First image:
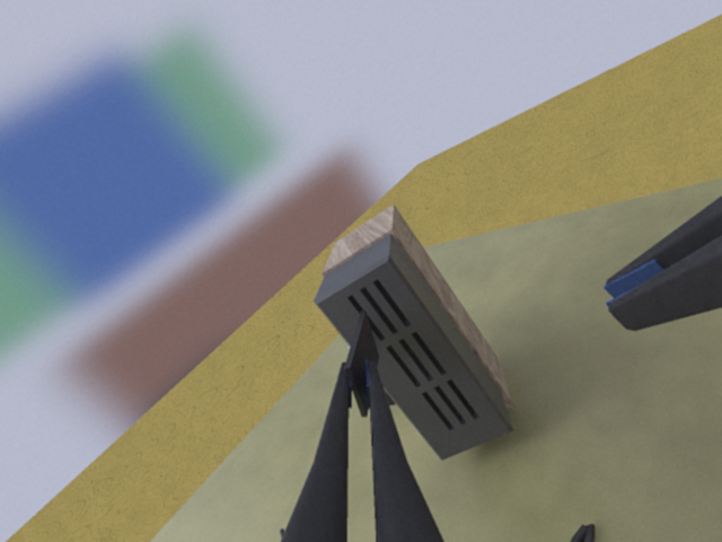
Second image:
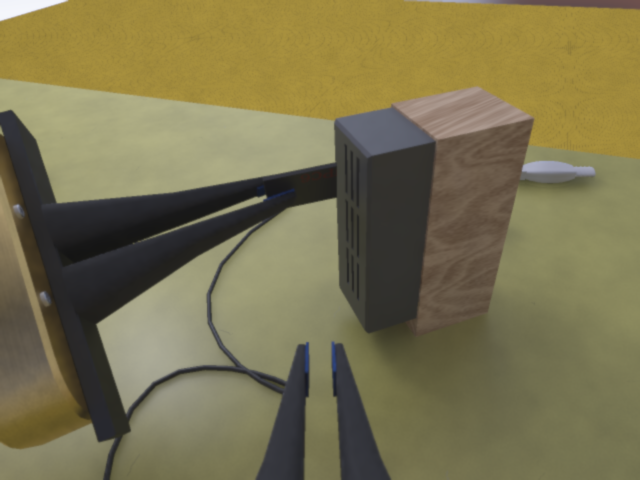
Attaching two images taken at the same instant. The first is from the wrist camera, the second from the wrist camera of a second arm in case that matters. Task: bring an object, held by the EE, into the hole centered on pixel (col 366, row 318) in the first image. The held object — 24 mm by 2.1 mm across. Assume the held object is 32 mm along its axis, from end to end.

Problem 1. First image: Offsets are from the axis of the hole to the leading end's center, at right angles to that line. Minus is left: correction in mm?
-2.5 mm
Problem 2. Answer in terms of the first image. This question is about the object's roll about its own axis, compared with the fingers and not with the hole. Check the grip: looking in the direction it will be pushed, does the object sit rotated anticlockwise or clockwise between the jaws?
It sits rotated anticlockwise between the jaws.
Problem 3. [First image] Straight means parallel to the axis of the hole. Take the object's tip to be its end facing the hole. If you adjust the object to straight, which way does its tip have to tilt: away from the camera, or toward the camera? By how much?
Away from the camera, 8 degrees
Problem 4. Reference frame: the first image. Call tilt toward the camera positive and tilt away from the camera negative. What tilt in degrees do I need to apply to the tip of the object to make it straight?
-8°
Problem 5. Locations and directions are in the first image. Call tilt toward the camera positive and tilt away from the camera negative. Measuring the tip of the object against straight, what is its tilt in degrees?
+8°
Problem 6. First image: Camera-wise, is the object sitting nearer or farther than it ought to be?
farther
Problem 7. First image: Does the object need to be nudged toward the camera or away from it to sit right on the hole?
Toward it
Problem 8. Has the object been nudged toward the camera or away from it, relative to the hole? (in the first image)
Away from it
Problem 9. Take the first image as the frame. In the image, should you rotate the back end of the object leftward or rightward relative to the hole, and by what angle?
Rightward, 4°
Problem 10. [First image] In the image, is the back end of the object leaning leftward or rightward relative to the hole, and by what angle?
Leftward, 4°
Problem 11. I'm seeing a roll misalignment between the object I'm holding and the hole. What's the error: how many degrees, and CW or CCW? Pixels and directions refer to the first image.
22° CW
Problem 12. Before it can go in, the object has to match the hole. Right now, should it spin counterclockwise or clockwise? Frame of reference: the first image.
counterclockwise
